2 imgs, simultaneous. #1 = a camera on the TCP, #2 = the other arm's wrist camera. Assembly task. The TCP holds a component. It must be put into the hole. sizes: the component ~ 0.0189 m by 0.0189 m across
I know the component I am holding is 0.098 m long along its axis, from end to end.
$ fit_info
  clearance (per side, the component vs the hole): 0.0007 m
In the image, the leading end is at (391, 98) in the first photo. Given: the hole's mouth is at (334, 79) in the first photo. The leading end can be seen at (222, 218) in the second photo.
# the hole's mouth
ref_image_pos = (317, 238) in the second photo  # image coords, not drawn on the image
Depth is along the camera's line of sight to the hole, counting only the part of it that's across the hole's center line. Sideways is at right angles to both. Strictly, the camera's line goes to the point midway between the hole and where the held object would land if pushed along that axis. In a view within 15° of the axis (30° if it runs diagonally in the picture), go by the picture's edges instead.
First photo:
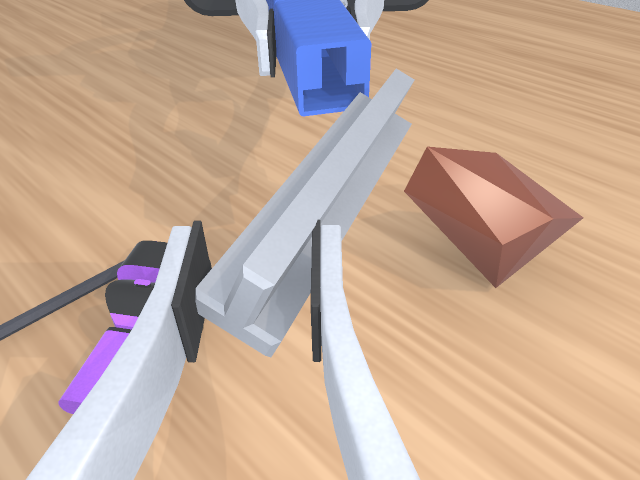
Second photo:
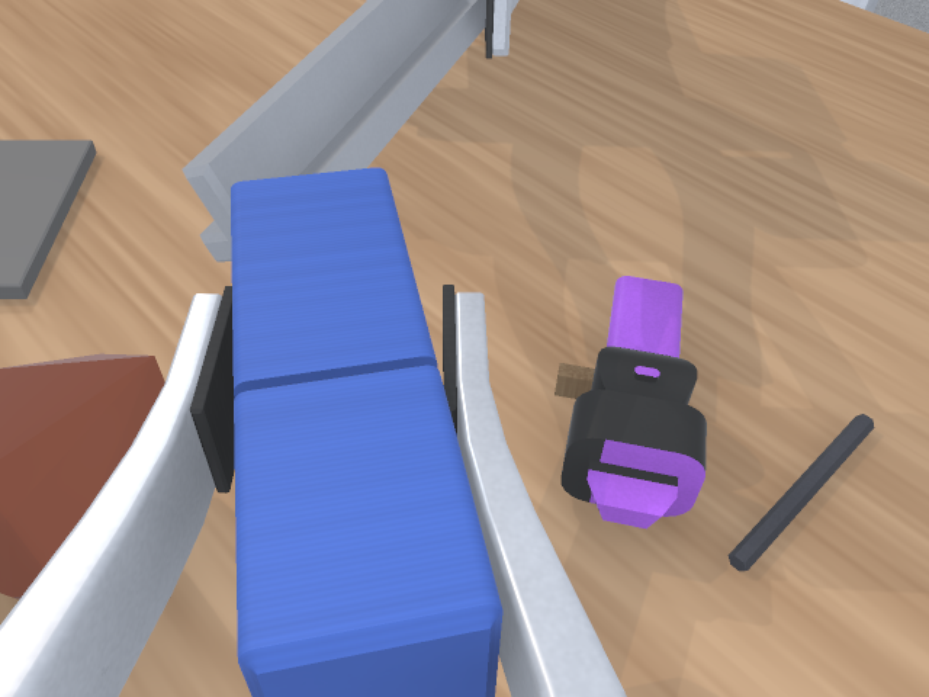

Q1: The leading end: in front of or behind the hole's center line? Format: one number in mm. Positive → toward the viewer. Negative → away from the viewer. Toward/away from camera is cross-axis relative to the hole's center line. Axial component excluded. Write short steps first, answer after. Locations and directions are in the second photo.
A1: The second photo: leading end at (222, 218), hole at (317, 238)
The first photo: leading end at (391, 98), hole at (334, 79)
Let g be the gap along the axis, d the offset away from the second photo's camera, and s the offset to the right in the second photo
s ≈ -15.0 mm
In the second photo it looks 5.1 mm out along the axis: 0.59 g - 0.8 d - 0.08 s = 5.1
In the first photo it looks 13.7 mm out along the axis: 0.48 g + 0.82 d - 0.31 s = 13.7
Solving: g = 12.0 mm, d = 4.0 mm
So: -4.0
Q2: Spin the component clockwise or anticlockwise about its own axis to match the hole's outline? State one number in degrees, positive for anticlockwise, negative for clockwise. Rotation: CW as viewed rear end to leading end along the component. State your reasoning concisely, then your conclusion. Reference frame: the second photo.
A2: Across its leading end, its midline runs from (194, 176) to (247, 257)
Matched to the hole, that would run from (211, 178) to (232, 255)
So it's rolled about 24° clockwise
So: 24
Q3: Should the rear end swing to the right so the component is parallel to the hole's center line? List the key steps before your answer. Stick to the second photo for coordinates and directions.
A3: Leading end at (222, 218)
50 mm back along its center line: (359, 78)
If it were straight, that would be at (221, 82)
The difference has a component of 135.7 px to the right
At about 4.87 px/mm, that's 135.7 / 4.87 = 27.9 mm
Its rear end leans asin(27.9 / 50) = 34° that way, so its leading end points to the left
So: no
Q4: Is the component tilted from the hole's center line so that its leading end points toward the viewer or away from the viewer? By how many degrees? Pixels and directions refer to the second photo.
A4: away, 7°
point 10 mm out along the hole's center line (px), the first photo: (341, 93)
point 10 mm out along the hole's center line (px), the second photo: (312, 202)
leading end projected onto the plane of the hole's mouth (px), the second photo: (222, 262)
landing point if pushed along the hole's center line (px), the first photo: (380, 81)
